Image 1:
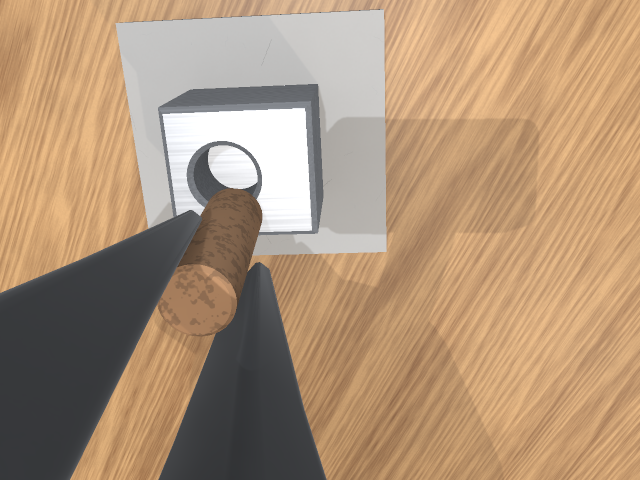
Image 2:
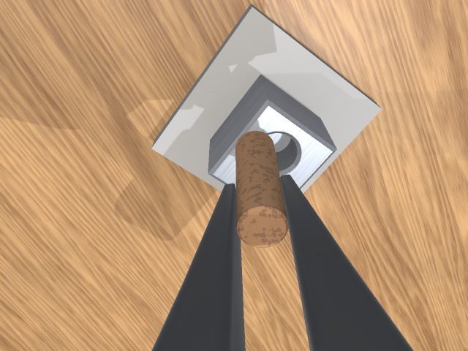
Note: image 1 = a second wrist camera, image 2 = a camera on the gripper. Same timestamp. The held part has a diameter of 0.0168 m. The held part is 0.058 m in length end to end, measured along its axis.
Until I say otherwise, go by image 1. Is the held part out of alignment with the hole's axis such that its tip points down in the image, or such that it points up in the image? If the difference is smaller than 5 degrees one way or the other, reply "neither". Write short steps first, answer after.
Tip at (234,214)
50 mm back along its center line: (202,287)
If it were straight, that would be at (193,289)
The difference has a component of 2.1 px up in the image
At about 4.15 px/mm, that's 2.1 / 4.15 = 0.5 mm
Its back end leans asin(0.5 / 50) = 1° that way, so its tip points down in the image
Final answer: neither
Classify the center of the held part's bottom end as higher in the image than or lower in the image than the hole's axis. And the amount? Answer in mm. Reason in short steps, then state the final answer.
Tip at (234,214), hole at (224,178)
Gap along the axis ≈ 2.0 mm
Pushed straight in, it lands at (235,212)
Its miss has a component of 33.9 px down in the image
Scale that way ≈ 3.26 px/mm
Offset = 33.9 / 3.26 = 10.4 mm
Final answer: lower, 10.4 mm
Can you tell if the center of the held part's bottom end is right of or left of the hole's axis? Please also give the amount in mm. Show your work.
Tip at (234,214), hole at (224,178)
Gap along the axis ≈ 2.0 mm
Pushed straight in, it lands at (235,212)
Its miss has a component of 9.4 px right
Scale that way ≈ 3.37 px/mm
Offset = 9.4 / 3.37 = 2.8 mm
Final answer: right, 2.8 mm
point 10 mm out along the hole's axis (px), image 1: (217,188)
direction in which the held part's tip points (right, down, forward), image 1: [0.01, -0.36, 0.93]
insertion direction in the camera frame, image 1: [0.05, -0.37, 0.93]
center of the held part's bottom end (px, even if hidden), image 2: (254,147)
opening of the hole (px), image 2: (276,154)
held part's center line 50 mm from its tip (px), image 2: (261,215)
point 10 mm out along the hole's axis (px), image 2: (279,164)
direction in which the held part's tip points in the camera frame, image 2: [0.00, -0.51, 0.86]
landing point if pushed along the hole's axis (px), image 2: (254,145)
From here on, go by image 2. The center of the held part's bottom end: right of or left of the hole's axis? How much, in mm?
left, 8.7 mm
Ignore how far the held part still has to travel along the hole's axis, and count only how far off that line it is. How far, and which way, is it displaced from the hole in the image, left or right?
8.7 mm left
